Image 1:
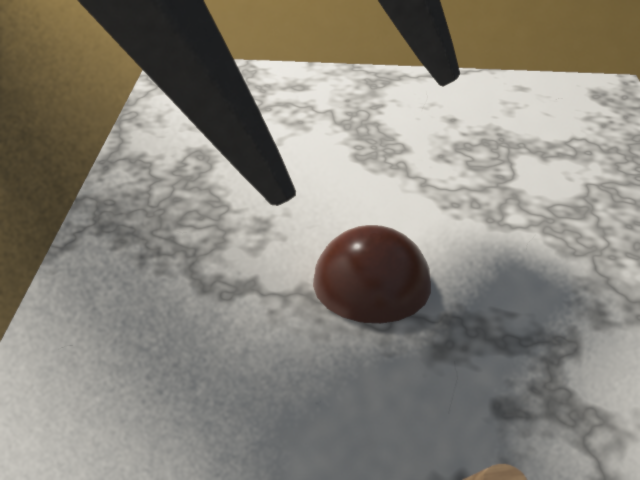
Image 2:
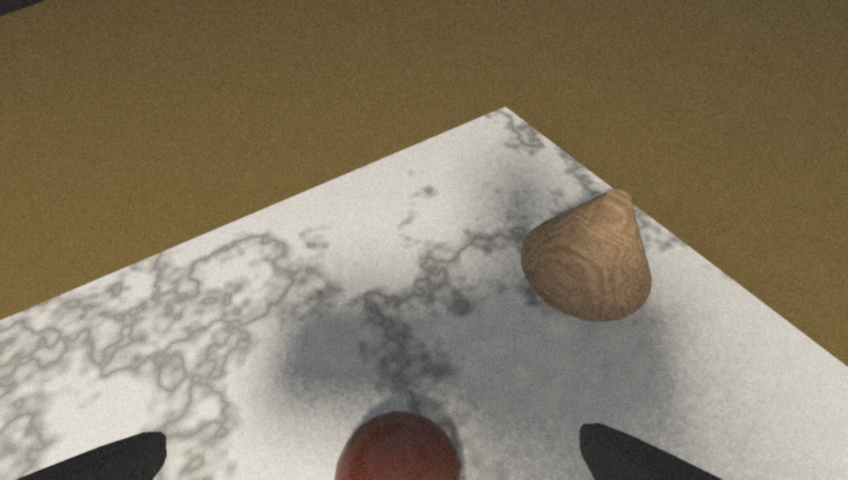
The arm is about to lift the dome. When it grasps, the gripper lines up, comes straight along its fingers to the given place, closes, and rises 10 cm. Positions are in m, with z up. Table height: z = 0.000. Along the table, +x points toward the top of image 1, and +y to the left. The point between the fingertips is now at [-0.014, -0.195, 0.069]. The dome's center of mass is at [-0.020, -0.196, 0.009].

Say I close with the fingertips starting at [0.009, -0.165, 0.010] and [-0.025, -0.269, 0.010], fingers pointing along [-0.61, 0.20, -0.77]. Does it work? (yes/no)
no
